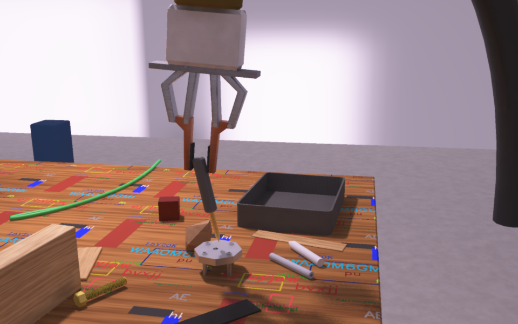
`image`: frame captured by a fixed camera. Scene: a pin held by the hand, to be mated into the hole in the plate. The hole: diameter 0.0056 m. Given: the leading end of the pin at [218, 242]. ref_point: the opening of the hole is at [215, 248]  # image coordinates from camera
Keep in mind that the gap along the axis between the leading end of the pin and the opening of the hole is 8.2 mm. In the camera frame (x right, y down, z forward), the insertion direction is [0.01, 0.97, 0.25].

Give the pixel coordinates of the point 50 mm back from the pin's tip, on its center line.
[208, 199]
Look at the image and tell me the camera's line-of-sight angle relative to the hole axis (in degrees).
66°
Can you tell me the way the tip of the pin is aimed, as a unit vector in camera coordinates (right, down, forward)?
[0.22, 0.96, 0.20]
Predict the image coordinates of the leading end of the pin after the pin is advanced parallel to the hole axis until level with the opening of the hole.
[219, 248]
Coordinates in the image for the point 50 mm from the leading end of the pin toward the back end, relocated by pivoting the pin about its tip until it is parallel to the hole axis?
[217, 198]
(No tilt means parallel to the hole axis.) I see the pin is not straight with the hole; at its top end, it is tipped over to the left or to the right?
It is tipped to the left.
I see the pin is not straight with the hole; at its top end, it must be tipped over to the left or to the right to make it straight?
It must be tipped to the right.
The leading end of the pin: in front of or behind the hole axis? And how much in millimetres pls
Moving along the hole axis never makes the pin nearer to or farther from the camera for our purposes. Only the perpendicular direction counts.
Hard to tell from this view: somewhere between 5.0 mm in front and 7.0 mm behind. I'd look again from closer, or from another side.
